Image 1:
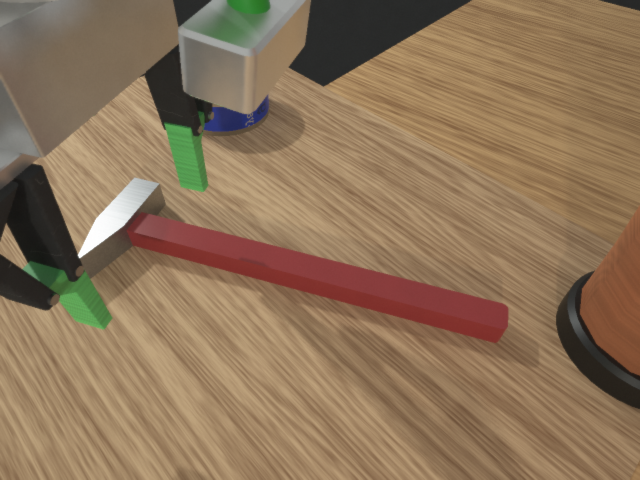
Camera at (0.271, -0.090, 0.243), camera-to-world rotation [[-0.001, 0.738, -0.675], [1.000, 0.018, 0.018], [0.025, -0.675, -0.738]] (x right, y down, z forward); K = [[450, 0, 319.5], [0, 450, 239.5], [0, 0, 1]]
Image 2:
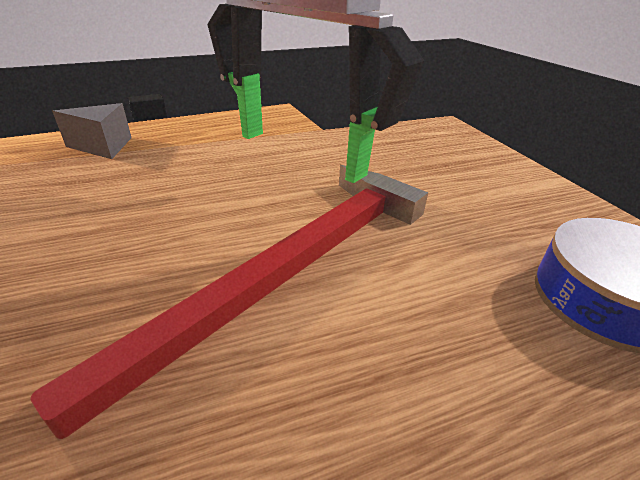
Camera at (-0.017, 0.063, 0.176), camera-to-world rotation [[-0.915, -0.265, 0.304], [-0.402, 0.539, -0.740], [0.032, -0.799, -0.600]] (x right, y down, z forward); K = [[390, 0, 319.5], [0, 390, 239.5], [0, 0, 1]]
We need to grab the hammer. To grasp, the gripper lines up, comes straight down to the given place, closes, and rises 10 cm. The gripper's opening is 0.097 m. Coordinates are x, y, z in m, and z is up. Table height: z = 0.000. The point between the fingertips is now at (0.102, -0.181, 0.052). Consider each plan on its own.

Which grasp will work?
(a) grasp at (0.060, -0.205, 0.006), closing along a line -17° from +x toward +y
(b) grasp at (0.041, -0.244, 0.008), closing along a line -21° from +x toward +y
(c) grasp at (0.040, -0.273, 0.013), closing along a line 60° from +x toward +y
(a)
